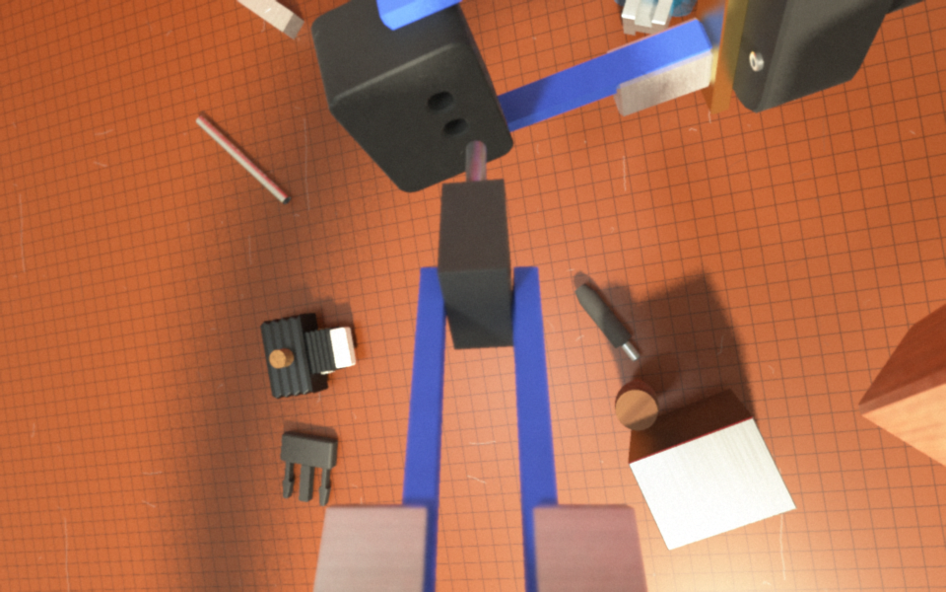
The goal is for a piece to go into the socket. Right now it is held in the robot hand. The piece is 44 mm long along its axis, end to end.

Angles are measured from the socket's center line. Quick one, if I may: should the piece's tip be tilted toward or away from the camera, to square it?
Toward
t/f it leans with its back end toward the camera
true
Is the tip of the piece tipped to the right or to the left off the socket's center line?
Right
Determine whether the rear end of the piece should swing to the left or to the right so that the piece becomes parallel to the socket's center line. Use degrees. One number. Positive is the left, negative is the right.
-12
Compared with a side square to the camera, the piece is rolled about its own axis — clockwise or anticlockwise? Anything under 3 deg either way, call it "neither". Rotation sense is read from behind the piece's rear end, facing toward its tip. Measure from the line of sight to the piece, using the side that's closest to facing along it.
Anticlockwise
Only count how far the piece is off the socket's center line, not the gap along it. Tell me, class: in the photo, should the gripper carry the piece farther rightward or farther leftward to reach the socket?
It should carry it farther leftward.
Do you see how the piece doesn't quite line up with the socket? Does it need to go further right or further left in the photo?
It needs to go further left.
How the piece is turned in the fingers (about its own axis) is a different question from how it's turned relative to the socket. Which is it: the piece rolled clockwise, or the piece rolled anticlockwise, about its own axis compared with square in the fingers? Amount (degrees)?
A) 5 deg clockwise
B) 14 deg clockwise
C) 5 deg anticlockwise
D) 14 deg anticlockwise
C
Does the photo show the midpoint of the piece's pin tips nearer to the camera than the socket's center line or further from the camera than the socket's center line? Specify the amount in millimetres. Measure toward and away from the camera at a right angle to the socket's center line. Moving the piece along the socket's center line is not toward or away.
0.7 mm nearer
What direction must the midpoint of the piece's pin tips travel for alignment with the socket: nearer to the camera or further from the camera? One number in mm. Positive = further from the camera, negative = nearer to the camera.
0.7
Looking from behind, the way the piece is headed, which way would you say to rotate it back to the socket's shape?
Counterclockwise.
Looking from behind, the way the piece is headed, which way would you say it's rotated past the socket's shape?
Clockwise.
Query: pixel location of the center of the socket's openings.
(448, 116)
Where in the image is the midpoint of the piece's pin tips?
(478, 169)
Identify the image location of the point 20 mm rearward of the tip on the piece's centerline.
(478, 226)
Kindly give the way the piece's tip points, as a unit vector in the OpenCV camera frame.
[0.00, -0.77, 0.63]
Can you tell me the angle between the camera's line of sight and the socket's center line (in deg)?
53
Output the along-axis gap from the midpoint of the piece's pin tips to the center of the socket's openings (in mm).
17.8
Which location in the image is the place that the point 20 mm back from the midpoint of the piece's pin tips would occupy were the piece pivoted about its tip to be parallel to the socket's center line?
(501, 240)
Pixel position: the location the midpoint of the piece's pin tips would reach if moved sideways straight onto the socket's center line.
(467, 174)
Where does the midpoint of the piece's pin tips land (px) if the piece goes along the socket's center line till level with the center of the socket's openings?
(459, 111)
